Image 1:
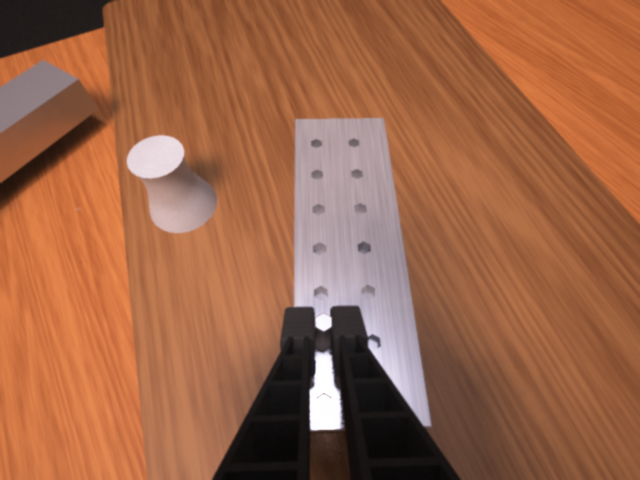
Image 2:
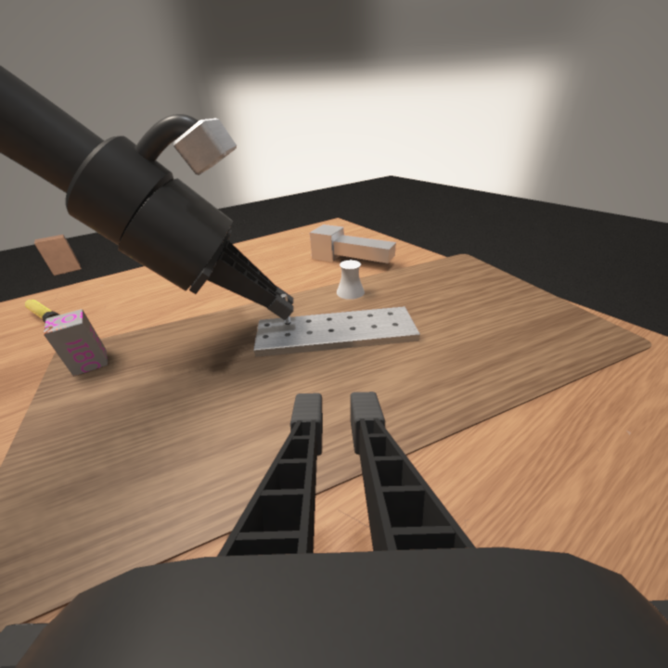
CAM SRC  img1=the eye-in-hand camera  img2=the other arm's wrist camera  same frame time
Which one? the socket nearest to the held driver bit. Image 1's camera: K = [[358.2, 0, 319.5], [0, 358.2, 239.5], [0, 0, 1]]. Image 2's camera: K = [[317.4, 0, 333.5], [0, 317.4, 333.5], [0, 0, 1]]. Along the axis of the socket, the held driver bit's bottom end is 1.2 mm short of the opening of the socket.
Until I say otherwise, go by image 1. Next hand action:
It's lined up and straight, so slide it straight in.
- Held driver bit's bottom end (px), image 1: [322, 343]
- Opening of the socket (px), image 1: [322, 343]
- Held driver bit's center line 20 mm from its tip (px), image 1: [323, 330]
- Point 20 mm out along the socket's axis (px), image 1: [323, 331]
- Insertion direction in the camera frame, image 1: [-0.01, 0.48, 0.88]
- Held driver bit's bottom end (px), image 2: [287, 322]
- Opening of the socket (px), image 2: [287, 323]
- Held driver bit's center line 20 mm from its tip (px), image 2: [285, 305]
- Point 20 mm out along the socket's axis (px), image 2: [285, 306]
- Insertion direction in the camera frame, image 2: [0.04, 0.81, 0.59]
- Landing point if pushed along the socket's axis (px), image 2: [287, 323]
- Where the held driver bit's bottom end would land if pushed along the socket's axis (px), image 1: [322, 343]
